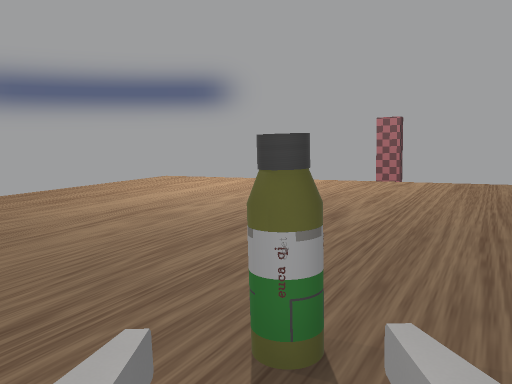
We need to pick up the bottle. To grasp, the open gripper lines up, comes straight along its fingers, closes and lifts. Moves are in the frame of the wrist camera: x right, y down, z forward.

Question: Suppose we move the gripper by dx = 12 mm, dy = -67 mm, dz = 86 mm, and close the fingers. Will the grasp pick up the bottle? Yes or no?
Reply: Yes

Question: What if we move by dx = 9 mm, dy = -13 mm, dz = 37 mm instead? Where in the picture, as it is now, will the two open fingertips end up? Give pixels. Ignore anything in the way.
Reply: (198, 280) and (376, 276)

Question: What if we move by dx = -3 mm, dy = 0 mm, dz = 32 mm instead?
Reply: (166, 317) and (350, 314)
